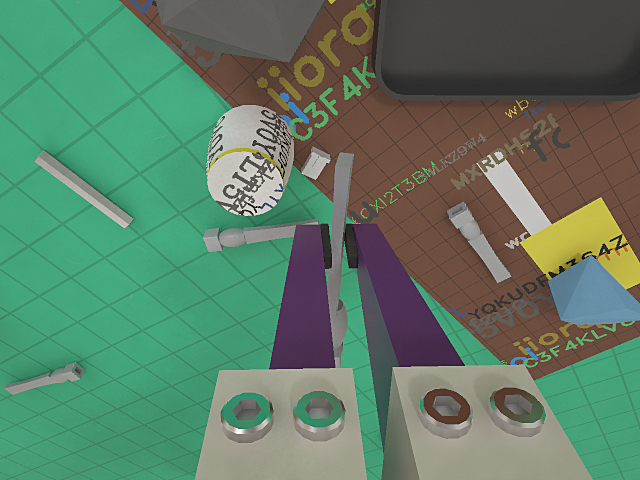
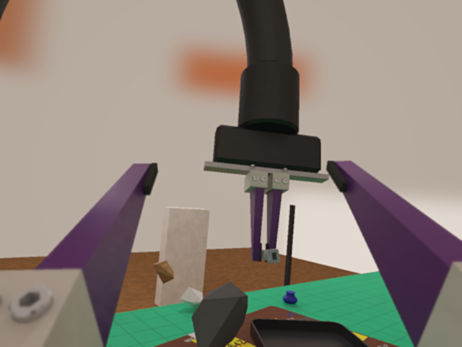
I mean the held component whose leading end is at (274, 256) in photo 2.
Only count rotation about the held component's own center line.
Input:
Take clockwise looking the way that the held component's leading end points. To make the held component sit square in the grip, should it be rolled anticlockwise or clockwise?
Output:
anticlockwise

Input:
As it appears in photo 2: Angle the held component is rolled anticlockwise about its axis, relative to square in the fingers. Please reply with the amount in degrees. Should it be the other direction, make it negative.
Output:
11

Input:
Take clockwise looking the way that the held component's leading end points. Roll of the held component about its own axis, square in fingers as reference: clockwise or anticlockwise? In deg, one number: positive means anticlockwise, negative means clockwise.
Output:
-11
